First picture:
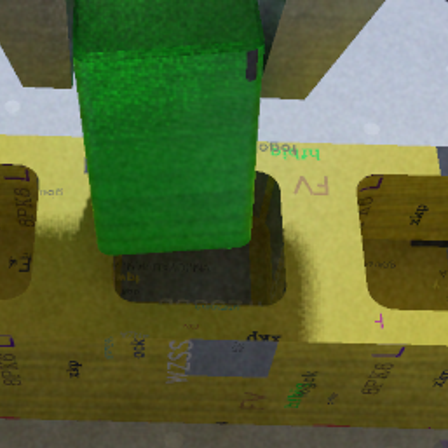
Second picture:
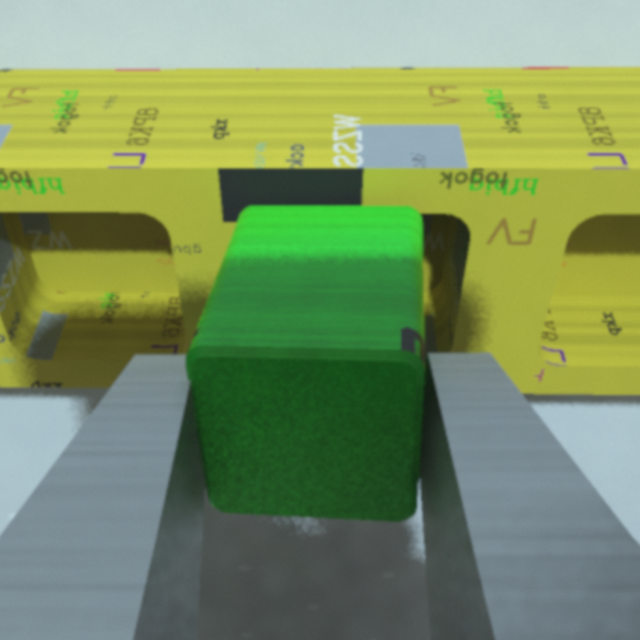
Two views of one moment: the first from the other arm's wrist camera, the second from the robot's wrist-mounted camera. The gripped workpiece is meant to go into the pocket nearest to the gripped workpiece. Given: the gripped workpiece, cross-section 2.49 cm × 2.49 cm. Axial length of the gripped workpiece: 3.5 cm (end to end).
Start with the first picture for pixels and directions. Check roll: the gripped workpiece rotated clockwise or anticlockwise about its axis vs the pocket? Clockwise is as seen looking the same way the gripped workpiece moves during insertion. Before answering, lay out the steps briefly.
Across its leading end, its midline runs from (102, 207) to (239, 198)
Matched to the pocket, that would run from (102, 205) to (240, 200)
So it's rolled about 3° anticlockwise
Final answer: anticlockwise
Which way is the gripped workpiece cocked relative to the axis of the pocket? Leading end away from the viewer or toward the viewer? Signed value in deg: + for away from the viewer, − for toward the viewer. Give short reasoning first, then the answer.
If it were straight, the gripped workpiece would be seen about 42° from end-on
It's seen about 50° from end-on
Its back end leans 50 - 42 = 8° away from the viewer, so its leading end points toward the viewer
Final answer: -8
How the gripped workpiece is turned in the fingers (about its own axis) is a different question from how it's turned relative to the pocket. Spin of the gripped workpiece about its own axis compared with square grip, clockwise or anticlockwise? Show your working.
Across its leading end, its midline runs from (102, 207) to (239, 198)
Square in the fingers, that would run from (102, 205) to (240, 200)
So it's rolled about 2° anticlockwise
Final answer: anticlockwise
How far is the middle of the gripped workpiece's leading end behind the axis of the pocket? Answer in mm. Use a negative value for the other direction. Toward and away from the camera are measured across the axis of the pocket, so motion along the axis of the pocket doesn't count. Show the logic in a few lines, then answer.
The first picture: leading end at (171, 203), pocket at (198, 234)
The second picture: leading end at (331, 283), pocket at (363, 294)
Let g be the gap along the axis, d the offset away from the first picture's camera, and s the offset to the right in the first picture
s ≈ -5.2 mm
In the first picture it looks 4.5 mm out along the axis: 0.64 g + 0.77 d + 0.02 s = 4.5
In the second picture it looks -1.9 mm out along the axis: 0.64 g - 0.76 d + 0.12 s = -1.9
Solving: g = 2.6 mm, d = 3.8 mm
Final answer: 3.8
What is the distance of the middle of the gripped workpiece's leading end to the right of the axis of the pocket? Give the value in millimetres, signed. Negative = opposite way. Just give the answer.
-5.2
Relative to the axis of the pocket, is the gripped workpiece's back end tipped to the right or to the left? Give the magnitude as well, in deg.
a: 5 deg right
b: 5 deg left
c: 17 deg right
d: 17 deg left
b
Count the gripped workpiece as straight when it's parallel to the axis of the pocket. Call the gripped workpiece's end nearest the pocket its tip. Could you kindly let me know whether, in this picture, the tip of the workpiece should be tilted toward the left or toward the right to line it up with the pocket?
The tip should be tilted toward the left.
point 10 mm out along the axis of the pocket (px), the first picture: (204, 192)
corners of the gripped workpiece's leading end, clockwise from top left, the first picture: (102, 163), (233, 154), (246, 246), (103, 256)
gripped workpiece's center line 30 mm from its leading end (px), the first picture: (165, 30)
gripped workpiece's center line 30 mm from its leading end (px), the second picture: (310, 418)
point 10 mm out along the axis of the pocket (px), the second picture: (365, 340)
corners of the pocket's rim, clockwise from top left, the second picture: (263, 212), (474, 213), (449, 364), (271, 362)
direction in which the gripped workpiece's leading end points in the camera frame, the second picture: [0.12, -0.61, 0.78]
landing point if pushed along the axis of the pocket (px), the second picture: (331, 271)
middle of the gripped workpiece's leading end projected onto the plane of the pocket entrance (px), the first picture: (170, 213)
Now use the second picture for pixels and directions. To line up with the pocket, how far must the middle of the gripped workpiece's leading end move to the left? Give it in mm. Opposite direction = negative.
-4.7
